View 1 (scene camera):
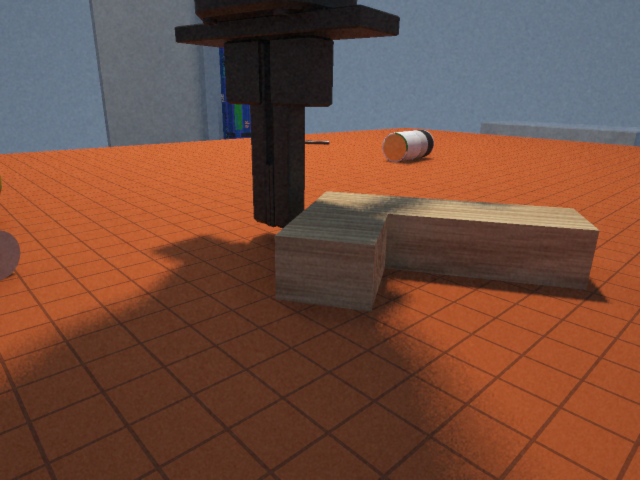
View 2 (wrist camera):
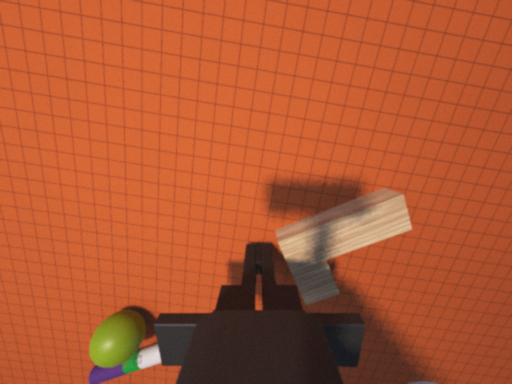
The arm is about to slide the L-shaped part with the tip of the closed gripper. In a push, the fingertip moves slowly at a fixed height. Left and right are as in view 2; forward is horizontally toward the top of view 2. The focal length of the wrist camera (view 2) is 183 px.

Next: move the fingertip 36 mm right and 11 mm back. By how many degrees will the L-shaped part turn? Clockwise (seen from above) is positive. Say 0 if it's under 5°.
-16
